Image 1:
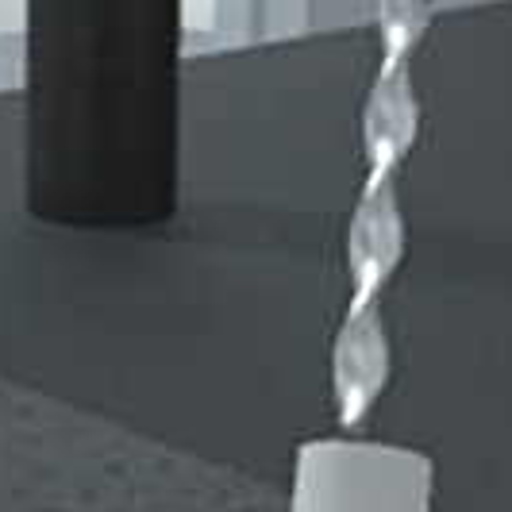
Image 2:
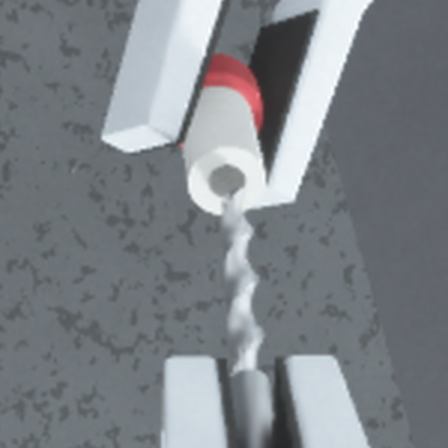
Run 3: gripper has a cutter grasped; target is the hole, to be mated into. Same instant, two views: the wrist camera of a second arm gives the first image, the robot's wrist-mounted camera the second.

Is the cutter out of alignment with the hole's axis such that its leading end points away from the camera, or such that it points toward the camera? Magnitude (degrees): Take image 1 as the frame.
Toward, 3°
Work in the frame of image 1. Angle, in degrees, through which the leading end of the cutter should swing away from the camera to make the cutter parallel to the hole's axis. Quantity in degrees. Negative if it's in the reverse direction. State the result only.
+3
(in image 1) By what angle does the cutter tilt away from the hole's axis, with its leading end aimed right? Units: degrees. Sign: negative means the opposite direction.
-1
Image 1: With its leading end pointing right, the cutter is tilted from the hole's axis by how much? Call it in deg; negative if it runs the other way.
-1
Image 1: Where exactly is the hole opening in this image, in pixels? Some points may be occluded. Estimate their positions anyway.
[365, 458]
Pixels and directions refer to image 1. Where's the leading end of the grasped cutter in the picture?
[352, 429]
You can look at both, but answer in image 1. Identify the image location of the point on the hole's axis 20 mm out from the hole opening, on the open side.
[394, 190]
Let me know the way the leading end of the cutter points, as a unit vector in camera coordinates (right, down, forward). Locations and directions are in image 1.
[-0.17, 0.93, -0.33]
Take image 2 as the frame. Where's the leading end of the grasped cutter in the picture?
[233, 197]
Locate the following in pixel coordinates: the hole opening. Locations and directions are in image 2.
[227, 181]
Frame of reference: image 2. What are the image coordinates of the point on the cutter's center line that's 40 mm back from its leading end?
[252, 422]
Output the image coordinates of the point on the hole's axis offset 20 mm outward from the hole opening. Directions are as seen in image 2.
[243, 273]
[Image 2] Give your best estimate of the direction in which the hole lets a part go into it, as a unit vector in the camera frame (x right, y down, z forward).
[0.05, -0.45, 0.89]
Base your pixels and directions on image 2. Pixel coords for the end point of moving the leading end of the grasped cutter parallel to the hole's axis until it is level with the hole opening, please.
[232, 188]
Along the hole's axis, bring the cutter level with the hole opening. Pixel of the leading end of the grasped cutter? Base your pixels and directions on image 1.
[349, 457]
